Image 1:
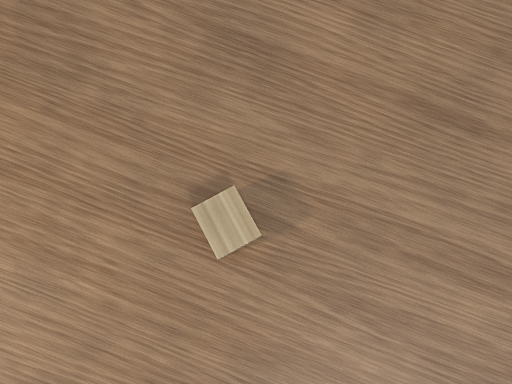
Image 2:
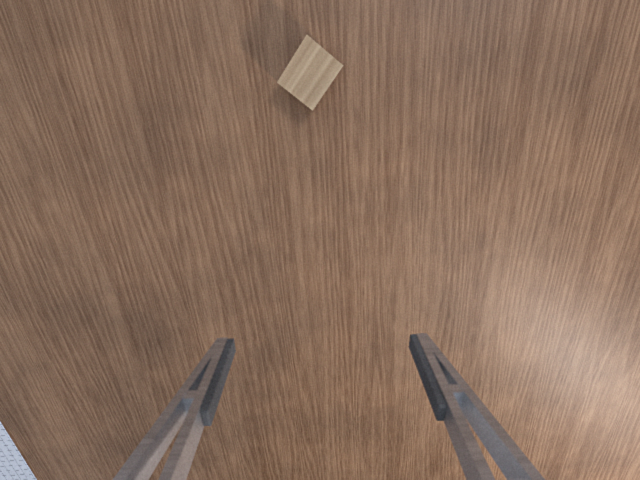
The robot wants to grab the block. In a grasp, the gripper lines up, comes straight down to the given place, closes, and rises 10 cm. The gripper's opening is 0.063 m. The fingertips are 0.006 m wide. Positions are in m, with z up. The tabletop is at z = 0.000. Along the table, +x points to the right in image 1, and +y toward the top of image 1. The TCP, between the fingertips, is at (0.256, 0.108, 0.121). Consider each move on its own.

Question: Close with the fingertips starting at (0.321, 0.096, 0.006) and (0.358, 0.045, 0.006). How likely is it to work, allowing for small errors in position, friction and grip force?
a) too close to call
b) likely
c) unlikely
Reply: b

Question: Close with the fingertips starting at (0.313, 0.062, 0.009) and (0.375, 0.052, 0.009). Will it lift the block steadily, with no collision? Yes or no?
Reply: No
